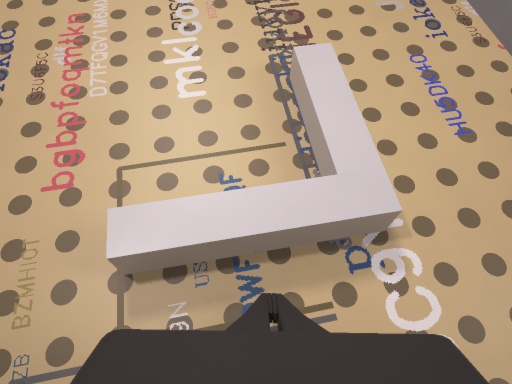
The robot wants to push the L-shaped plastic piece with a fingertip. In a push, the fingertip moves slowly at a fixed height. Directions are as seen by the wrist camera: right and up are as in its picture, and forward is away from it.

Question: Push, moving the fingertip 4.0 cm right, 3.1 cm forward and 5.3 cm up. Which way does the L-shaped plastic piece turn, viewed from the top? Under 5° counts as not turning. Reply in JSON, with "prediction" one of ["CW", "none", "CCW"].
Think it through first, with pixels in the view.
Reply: The push goes from [271, 297] to [334, 194].
In the view, it goes mostly up.
The center of mass is at [289, 172].
The push's line passes right of the center of mass.
Pushing up, right of the center of mass, turns it counterclockwise.
Answer: {"prediction": "CCW"}

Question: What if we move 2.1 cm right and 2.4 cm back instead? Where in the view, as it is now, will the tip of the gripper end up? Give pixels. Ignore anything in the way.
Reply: [318, 313]

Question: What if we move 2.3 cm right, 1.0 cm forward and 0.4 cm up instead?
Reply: [311, 285]

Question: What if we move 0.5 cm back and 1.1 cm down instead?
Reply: [271, 321]
